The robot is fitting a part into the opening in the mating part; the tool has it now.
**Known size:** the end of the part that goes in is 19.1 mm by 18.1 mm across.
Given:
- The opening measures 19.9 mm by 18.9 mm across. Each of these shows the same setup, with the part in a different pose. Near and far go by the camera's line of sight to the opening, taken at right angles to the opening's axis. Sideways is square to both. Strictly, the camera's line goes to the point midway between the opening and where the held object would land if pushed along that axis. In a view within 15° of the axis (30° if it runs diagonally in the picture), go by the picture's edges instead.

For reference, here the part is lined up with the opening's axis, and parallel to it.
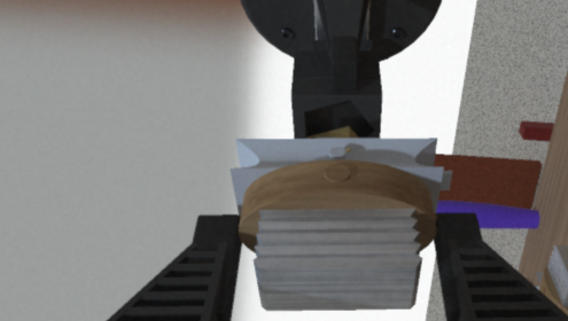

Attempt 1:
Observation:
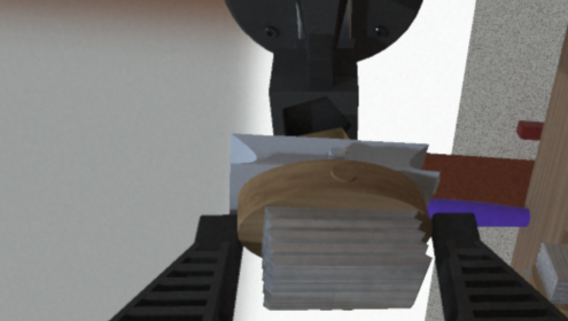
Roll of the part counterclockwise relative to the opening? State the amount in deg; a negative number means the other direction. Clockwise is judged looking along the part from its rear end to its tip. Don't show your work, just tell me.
-9
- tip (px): (325, 154)
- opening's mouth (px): (315, 127)
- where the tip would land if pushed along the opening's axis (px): (325, 125)
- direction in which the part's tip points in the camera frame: [-0.14, -0.71, 0.69]
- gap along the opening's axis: 12.6 mm

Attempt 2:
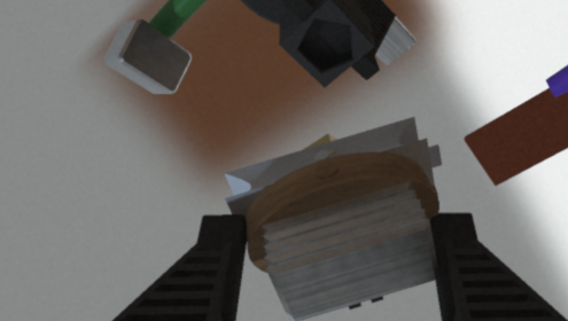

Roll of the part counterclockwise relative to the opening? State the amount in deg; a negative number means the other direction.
-28
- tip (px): (325, 164)
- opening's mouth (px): (327, 46)
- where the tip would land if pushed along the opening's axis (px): (317, 52)
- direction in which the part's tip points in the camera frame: [-0.19, -0.60, 0.78]
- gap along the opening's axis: 65.0 mm

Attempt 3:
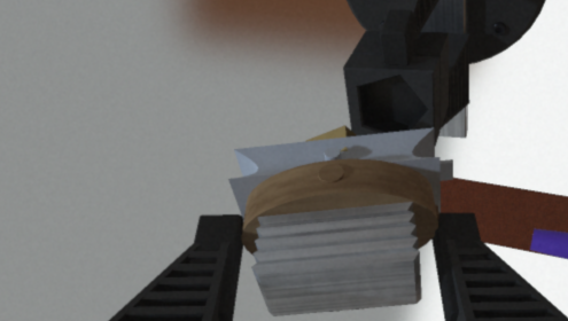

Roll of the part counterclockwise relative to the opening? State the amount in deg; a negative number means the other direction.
0
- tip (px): (338, 153)
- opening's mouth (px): (390, 108)
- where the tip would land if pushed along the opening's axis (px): (353, 123)
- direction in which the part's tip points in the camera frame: [-0.03, -0.72, 0.69]
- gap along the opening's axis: 14.7 mm

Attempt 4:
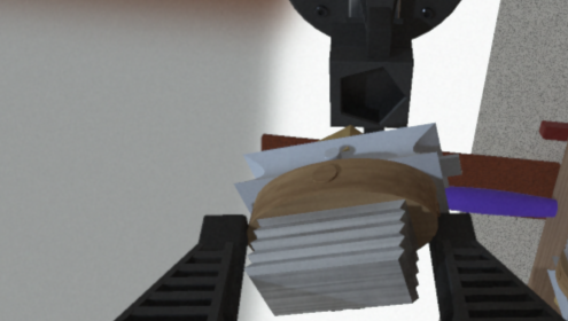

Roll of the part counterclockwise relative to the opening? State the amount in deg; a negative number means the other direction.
16
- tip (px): (349, 152)
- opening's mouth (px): (370, 97)
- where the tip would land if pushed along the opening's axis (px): (351, 96)
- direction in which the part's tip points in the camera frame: [0.08, -0.73, 0.68]
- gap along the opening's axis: 26.8 mm

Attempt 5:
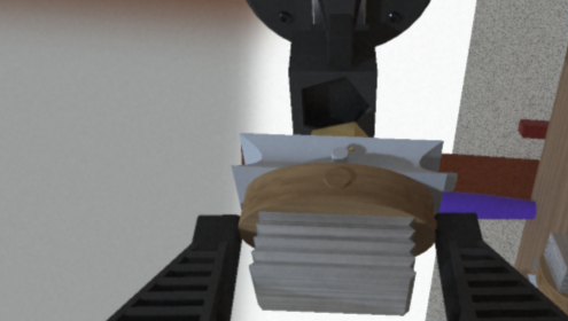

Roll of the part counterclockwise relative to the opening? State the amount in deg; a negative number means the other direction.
0
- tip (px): (343, 146)
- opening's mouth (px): (333, 108)
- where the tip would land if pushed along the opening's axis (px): (342, 108)
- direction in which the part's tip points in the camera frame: [0.04, -0.79, 0.61]
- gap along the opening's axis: 17.6 mm

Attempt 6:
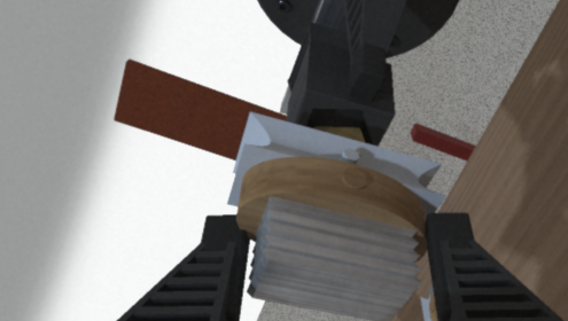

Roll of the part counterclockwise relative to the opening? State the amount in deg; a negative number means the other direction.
0
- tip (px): (336, 149)
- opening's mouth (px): (337, 135)
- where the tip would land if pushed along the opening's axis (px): (337, 134)
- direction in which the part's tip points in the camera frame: [0.00, -0.77, 0.64]
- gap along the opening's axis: 5.7 mm

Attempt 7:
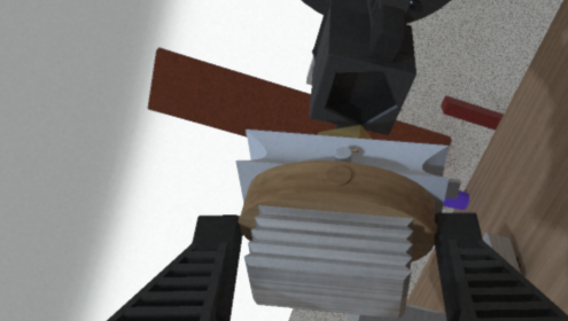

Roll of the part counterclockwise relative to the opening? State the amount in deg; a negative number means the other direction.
15
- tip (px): (348, 149)
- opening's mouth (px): (360, 98)
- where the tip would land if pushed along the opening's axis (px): (349, 108)
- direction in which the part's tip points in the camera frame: [0.10, -0.76, 0.65]
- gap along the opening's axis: 16.8 mm
